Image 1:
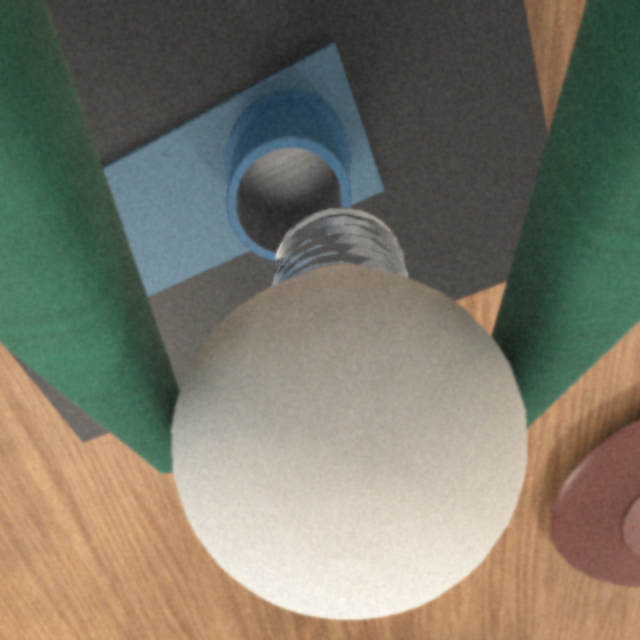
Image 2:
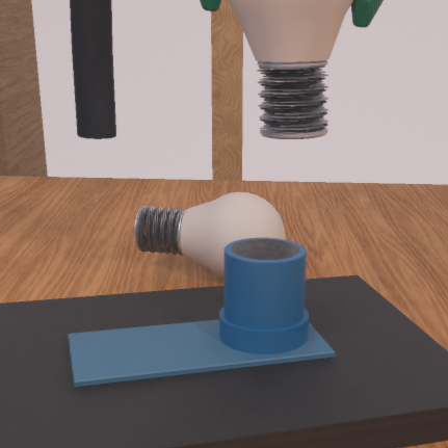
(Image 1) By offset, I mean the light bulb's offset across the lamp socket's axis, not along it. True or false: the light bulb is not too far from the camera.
True
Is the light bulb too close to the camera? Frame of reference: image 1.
Yes.
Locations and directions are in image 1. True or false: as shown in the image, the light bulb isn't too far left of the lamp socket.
True
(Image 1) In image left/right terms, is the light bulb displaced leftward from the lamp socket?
No
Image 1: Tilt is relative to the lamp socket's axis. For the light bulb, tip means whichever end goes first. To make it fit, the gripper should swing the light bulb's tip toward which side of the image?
Left
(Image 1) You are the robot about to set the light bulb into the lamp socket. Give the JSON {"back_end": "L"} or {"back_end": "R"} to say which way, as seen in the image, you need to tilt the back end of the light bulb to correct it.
{"back_end": "R"}
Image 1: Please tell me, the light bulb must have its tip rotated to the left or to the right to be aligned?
To the left.
